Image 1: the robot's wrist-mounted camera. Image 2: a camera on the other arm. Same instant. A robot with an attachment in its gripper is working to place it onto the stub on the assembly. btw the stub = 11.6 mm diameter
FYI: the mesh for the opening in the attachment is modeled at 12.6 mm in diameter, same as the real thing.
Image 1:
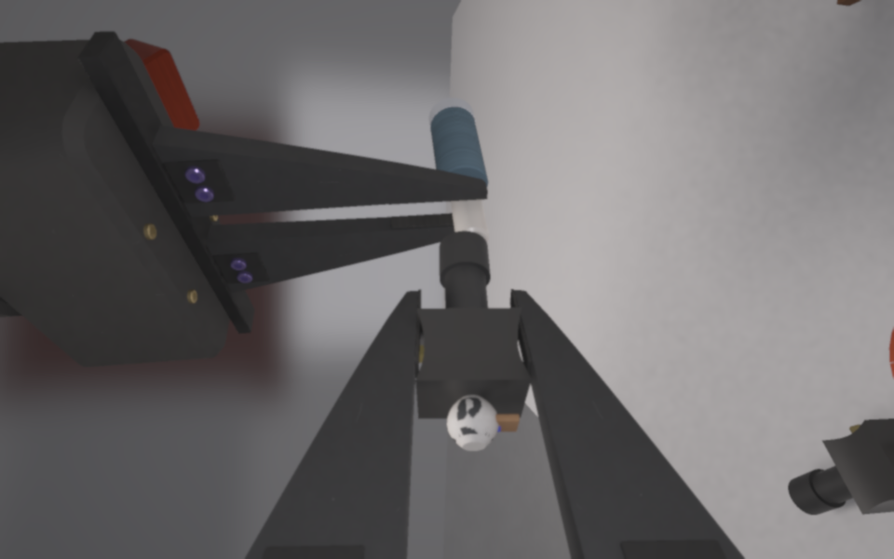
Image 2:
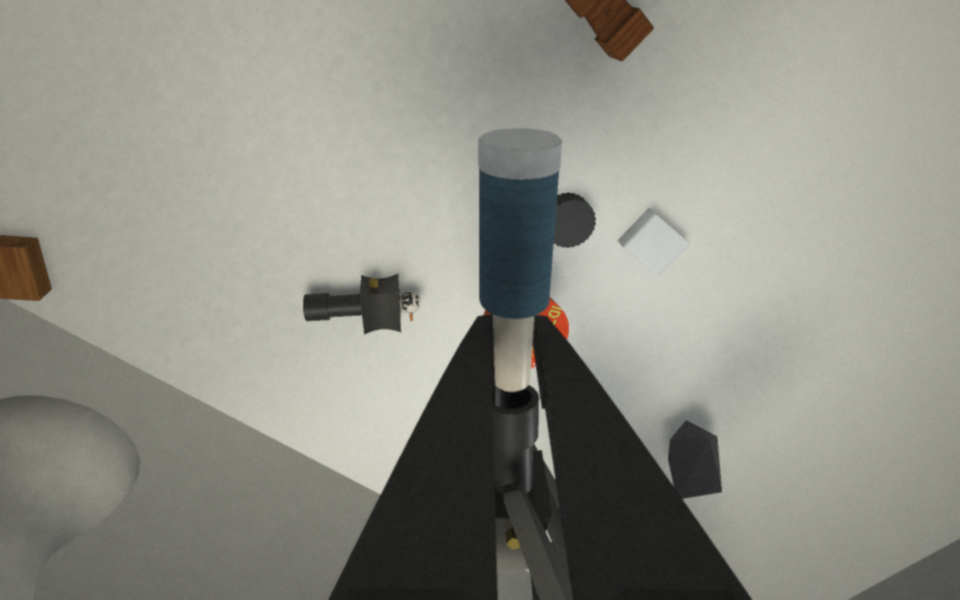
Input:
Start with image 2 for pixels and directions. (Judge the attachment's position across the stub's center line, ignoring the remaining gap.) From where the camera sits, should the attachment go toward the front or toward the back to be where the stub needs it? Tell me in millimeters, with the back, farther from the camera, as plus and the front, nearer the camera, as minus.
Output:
+4 mm

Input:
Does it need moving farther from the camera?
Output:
Yes.

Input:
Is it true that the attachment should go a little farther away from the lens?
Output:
Yes

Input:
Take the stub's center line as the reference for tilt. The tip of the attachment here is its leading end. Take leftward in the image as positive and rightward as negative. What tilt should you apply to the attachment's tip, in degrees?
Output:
-2°

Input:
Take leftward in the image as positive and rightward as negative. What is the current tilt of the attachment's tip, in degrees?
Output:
2°

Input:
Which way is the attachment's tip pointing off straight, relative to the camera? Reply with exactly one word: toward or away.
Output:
away

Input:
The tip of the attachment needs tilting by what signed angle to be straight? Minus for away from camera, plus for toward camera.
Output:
+5°
